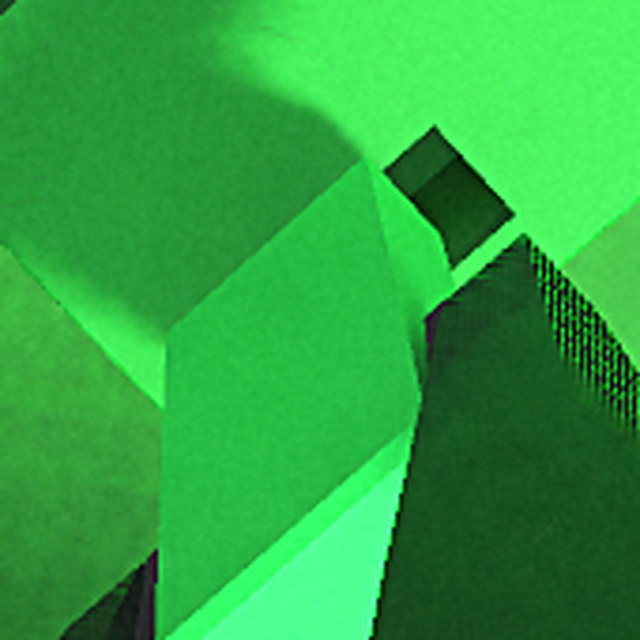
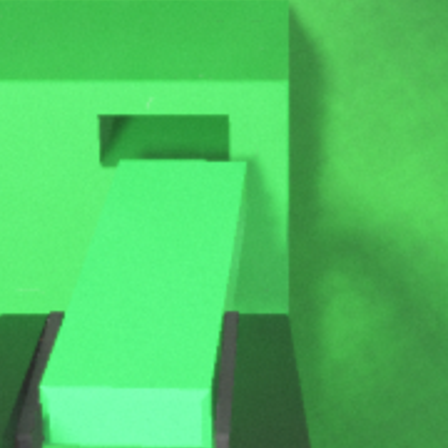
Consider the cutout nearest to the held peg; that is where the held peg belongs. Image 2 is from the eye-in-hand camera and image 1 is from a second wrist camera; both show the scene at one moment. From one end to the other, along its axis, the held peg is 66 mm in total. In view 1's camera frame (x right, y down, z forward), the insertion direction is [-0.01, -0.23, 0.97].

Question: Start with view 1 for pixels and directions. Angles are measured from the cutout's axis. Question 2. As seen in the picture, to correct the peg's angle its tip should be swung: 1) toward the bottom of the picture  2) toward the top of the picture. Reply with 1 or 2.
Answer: 2

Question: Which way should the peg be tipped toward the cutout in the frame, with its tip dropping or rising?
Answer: rising

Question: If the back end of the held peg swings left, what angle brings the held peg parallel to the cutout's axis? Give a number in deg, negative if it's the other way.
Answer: 1.4

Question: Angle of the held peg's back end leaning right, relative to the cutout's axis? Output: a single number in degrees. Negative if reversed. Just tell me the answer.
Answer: 1.4

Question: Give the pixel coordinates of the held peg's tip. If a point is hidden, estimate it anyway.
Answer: [302, 280]

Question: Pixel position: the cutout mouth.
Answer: [371, 260]

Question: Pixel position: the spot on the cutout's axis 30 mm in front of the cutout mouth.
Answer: [383, 384]

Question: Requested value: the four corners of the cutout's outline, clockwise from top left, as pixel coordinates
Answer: [226, 306], [434, 124], [516, 214], [309, 394]

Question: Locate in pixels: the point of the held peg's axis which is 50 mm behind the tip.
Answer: [328, 497]

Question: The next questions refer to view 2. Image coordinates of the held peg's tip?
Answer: [184, 182]

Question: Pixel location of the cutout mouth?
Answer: [164, 141]

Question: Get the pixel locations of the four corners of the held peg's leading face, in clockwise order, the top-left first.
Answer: [127, 163], [240, 165], [240, 200], [129, 198]

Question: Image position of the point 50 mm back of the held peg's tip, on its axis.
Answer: [143, 351]

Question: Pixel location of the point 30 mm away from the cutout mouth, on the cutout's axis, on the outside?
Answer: [147, 225]

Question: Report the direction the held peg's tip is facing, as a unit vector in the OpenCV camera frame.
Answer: [0.04, -0.42, 0.91]

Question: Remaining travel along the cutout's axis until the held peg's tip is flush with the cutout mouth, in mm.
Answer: 7 mm

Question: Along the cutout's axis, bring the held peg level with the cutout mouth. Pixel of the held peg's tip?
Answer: [187, 163]

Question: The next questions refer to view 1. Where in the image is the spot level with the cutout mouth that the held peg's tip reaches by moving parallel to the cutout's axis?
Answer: [301, 254]
